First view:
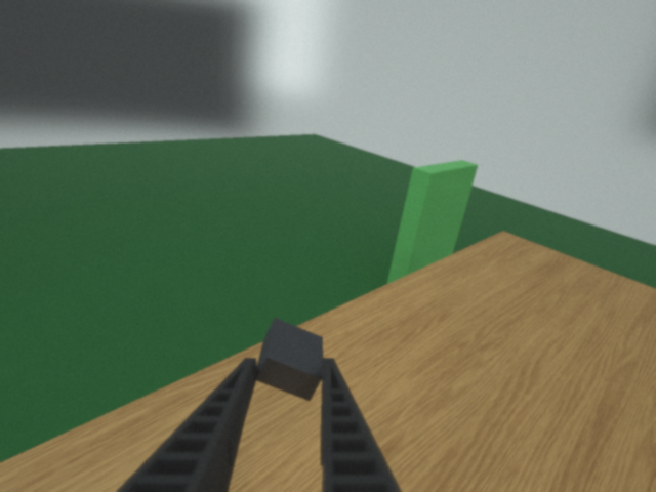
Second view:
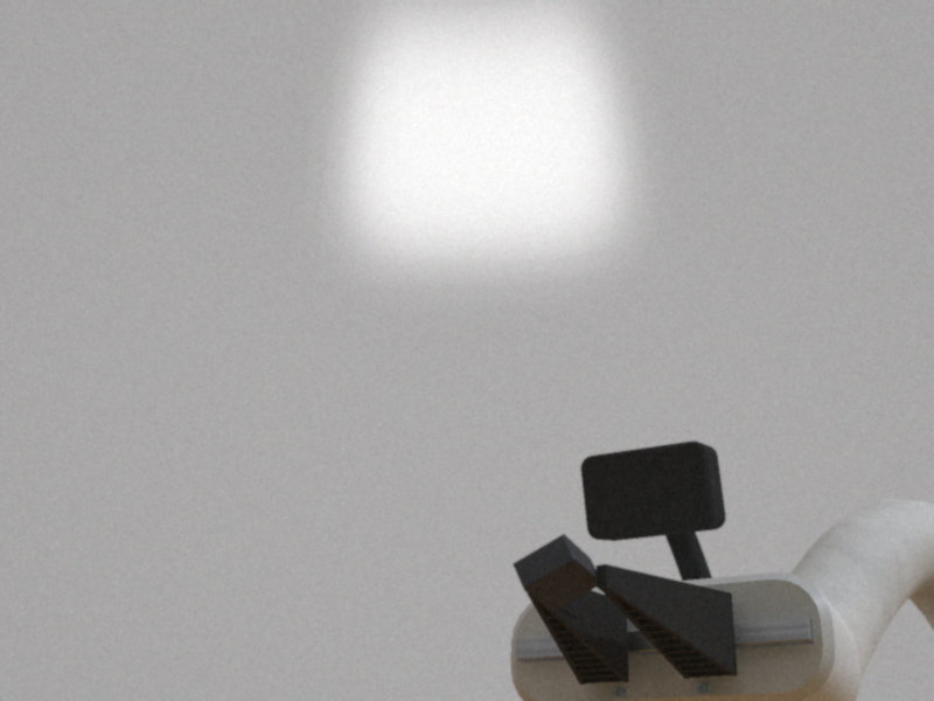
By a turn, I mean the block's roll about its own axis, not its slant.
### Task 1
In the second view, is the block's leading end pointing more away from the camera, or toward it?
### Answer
toward
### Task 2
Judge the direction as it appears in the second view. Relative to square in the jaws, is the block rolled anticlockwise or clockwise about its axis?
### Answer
anticlockwise
